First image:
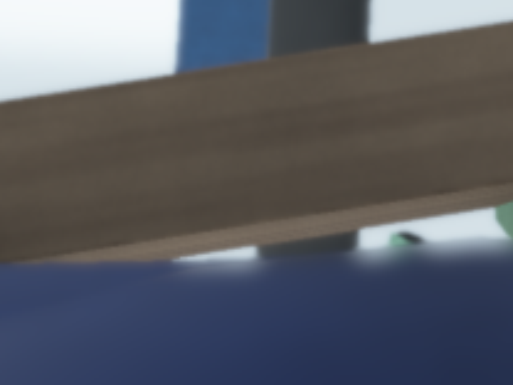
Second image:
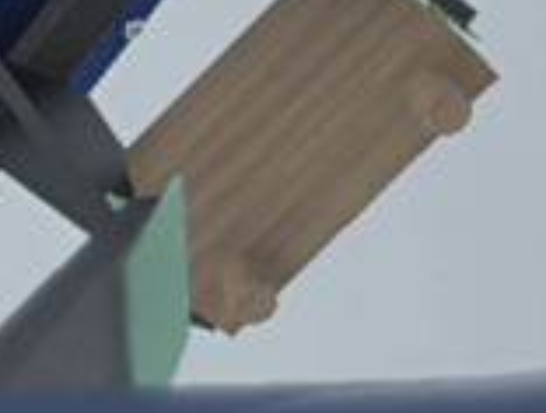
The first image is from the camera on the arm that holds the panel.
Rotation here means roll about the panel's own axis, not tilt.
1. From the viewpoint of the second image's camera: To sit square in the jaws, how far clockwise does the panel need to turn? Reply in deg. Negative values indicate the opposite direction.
-8
